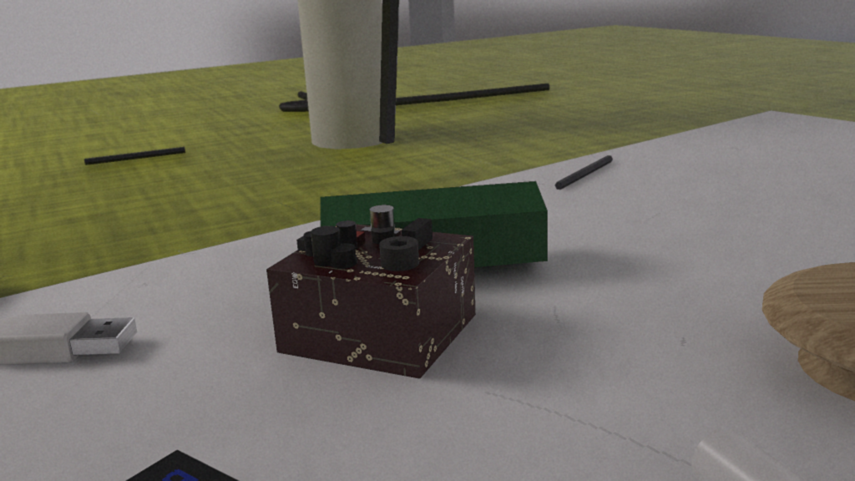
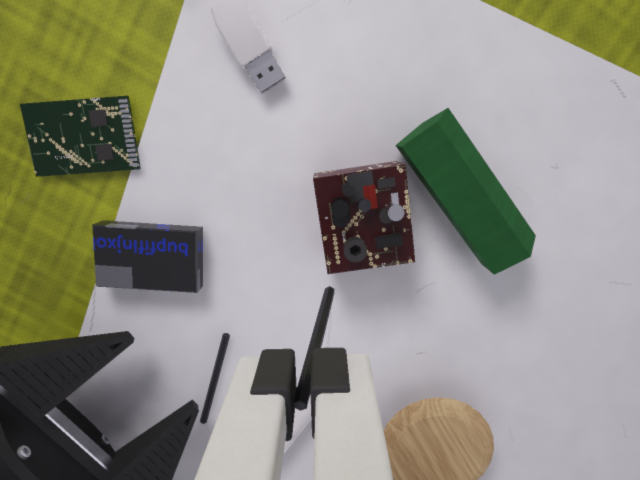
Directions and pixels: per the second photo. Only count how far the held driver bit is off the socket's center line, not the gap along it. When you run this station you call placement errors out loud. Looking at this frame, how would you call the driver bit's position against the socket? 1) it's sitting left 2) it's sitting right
1
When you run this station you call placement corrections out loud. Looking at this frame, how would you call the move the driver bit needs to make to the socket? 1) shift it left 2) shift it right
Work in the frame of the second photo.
2
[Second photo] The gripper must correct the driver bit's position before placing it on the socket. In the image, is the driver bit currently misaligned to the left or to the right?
To the left
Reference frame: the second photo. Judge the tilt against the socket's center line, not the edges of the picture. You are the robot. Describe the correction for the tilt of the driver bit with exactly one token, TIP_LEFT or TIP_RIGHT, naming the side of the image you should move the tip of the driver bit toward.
TIP_LEFT
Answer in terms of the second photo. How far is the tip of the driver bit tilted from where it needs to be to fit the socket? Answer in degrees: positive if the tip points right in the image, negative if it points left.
+10.6°
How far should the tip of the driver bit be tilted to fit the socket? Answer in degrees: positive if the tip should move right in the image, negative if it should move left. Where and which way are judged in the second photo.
-10.6°
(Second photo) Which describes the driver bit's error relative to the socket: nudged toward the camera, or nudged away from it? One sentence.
It's nudged away from the camera.
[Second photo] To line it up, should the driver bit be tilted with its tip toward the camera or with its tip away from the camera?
Tilt it 11.3° with its tip away from the camera.
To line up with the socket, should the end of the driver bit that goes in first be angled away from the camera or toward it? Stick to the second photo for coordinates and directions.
away
